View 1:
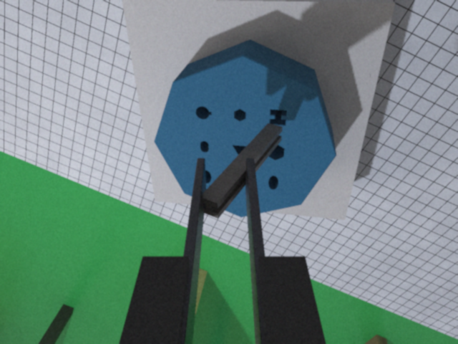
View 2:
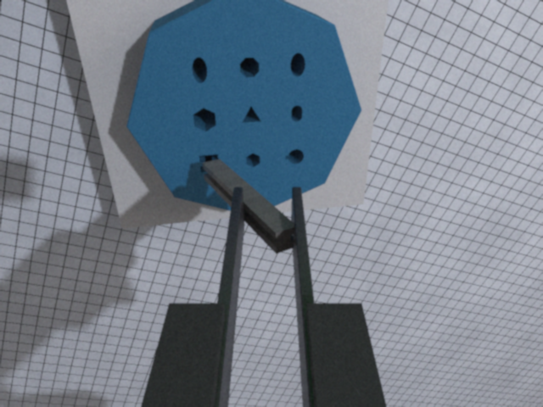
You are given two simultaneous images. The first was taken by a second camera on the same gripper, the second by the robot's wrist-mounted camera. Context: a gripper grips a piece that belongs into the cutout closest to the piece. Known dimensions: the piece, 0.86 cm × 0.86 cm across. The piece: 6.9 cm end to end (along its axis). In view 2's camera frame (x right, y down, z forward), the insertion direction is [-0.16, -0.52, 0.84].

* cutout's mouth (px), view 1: (278, 117)
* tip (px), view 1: (274, 131)
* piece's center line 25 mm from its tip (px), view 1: (254, 154)
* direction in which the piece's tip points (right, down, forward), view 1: [0.48, -0.54, 0.69]
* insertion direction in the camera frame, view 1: [0.16, -0.56, 0.81]
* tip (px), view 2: (212, 169)
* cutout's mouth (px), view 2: (209, 164)
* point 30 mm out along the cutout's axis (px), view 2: (211, 194)
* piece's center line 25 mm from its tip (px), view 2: (234, 190)
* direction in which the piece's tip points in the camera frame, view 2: [-0.48, -0.42, 0.77]
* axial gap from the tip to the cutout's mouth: 11.8 mm
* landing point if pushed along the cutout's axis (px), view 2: (210, 158)
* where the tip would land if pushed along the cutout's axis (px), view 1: (275, 122)
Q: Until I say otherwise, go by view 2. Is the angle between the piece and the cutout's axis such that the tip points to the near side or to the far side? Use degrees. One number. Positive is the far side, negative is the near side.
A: 3
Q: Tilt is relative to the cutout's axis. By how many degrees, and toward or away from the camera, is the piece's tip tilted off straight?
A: 3 degrees, away from the camera.
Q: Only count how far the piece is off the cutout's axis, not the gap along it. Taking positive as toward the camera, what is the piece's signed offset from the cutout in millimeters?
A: +2.9 mm
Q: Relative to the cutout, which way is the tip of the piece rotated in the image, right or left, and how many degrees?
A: Left, 20 degrees
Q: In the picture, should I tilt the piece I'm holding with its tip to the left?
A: No
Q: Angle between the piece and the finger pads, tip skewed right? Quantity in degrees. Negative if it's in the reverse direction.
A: -29
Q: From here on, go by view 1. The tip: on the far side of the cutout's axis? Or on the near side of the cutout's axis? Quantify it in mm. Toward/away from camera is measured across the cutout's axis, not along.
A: far side, 3.0 mm
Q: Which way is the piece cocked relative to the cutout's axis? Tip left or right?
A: right
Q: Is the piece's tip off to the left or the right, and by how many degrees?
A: The right, 19°
